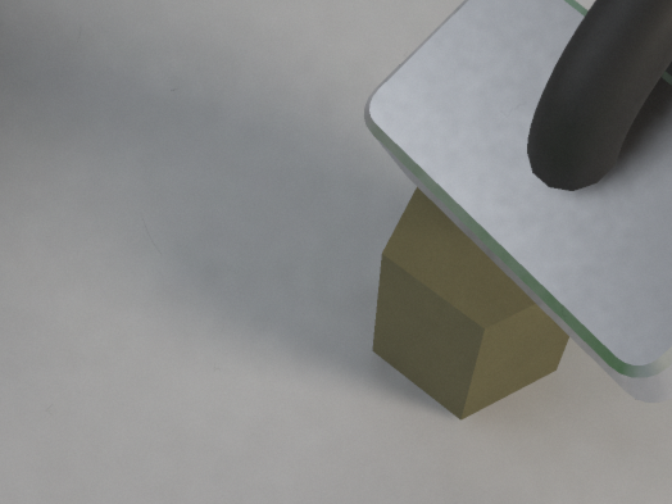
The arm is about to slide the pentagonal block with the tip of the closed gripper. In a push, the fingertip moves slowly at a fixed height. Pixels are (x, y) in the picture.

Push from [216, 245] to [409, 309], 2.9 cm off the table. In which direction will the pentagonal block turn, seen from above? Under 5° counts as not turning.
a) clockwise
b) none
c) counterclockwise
c

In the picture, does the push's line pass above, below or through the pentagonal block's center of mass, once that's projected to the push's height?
Below it

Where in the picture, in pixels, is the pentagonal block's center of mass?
[476, 289]
